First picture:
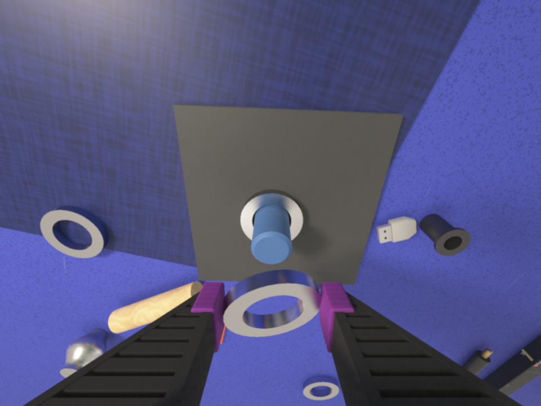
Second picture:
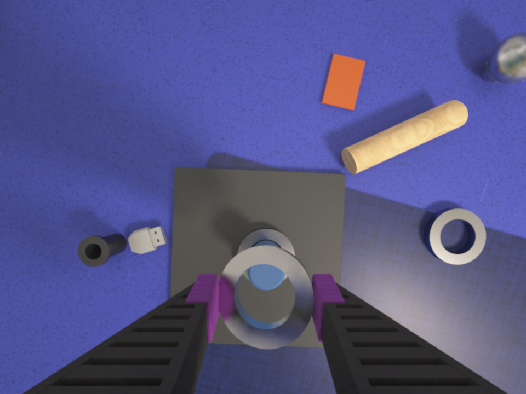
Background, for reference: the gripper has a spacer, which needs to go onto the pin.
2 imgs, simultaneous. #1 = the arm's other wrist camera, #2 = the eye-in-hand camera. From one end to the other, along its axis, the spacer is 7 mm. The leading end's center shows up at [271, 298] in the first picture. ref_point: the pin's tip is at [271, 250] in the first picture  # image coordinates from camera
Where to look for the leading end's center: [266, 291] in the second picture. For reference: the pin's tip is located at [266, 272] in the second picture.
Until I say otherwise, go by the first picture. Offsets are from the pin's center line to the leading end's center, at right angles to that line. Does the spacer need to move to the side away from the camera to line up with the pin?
No
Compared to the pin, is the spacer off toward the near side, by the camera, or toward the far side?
Toward the far side, 2 mm.
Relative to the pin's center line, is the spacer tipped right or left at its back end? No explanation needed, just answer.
Right
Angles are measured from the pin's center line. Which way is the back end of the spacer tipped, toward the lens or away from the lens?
Away from the lens
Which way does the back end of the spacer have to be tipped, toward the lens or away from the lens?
Toward the lens
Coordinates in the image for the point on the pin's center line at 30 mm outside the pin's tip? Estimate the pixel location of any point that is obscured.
[271, 294]
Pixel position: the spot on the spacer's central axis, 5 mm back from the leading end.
[273, 309]
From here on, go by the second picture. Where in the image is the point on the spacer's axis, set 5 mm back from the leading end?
[264, 294]
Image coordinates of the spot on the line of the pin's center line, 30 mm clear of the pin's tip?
[266, 295]
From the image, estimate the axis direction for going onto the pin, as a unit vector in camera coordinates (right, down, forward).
[0.00, -0.02, 1.00]
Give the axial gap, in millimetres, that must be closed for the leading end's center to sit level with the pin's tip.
31 mm
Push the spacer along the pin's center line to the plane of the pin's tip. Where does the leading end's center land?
[266, 269]
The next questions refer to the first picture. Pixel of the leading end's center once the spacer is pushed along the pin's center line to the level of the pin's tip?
[271, 253]
